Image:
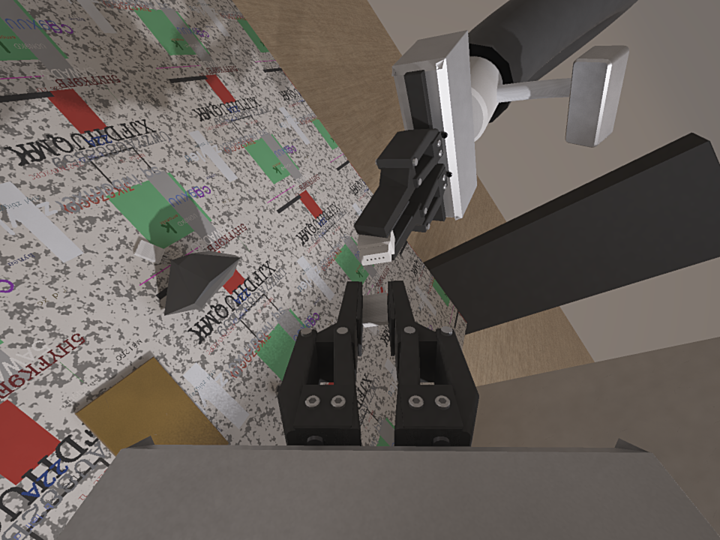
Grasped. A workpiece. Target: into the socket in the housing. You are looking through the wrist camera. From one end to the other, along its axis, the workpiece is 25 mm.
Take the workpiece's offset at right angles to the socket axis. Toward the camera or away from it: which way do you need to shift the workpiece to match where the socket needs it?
Toward

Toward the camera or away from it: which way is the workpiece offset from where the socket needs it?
Away

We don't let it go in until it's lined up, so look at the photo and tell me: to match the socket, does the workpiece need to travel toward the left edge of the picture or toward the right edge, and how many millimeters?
Toward the left edge, 1 mm

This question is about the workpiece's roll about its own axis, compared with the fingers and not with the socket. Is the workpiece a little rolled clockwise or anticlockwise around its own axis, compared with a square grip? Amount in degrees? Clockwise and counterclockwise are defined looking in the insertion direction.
12.2 degrees anticlockwise

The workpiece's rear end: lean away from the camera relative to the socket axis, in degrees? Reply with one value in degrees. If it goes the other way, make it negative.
0.1

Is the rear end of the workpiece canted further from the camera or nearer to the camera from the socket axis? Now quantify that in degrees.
0.1 degrees further

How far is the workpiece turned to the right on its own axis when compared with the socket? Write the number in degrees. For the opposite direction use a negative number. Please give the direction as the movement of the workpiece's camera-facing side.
2.1

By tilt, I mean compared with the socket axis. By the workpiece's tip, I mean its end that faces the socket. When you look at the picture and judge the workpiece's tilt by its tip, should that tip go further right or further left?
The tip should go further right.

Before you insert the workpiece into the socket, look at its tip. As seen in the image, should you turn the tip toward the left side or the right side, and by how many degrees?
The right side, 3.8 degrees
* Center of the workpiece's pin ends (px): (375, 287)
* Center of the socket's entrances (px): (375, 259)
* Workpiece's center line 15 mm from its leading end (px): (375, 309)
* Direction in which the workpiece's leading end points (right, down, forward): [0.02, -0.73, 0.68]
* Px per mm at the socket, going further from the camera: 1.1
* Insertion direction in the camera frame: [0.08, -0.73, 0.68]
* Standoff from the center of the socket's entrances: 21 mm
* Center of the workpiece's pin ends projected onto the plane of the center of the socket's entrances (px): (377, 262)
